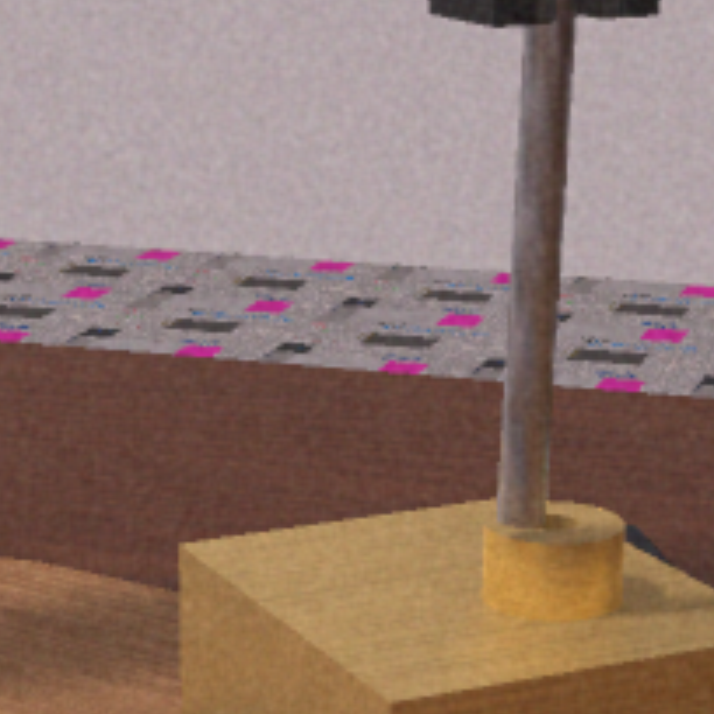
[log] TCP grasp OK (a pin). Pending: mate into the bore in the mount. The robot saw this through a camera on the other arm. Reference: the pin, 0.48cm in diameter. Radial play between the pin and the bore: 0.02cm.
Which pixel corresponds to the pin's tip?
(520, 519)
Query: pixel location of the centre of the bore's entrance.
(553, 522)
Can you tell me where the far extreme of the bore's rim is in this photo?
(553, 514)
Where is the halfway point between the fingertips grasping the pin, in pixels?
(543, 14)
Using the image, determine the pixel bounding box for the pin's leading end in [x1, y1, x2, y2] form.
[496, 510, 545, 528]
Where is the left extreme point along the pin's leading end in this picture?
(496, 518)
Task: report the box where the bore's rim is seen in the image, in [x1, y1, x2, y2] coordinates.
[528, 514, 579, 530]
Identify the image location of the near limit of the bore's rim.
(553, 530)
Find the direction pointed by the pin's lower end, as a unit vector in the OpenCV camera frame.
[-0.02, 0.95, 0.30]
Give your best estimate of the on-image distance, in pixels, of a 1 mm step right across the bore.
10.1
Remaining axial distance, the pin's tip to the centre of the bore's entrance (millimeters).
2.0 mm
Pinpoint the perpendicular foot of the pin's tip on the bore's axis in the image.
(553, 503)
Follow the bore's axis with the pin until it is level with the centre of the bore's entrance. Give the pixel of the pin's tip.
(520, 538)
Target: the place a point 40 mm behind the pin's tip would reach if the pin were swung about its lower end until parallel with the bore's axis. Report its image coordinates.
(527, 114)
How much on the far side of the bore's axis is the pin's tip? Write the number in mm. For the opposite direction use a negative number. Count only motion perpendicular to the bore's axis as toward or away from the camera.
-5.6
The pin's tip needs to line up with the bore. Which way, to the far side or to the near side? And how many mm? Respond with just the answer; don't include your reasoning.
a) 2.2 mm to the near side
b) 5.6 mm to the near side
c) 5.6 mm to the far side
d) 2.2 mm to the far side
c
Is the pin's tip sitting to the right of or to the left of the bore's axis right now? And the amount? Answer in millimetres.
left, 3.2 mm
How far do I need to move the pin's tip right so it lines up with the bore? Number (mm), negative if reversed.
+3.2
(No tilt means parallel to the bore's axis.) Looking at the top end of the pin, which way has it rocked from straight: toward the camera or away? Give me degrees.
Toward the camera, 3.5°
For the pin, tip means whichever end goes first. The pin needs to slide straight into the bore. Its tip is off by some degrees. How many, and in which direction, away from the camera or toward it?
3.5 degrees, away from the camera.
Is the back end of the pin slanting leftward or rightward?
It slants rightward.
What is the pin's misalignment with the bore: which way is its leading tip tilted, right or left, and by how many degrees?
Left, 2.3 degrees
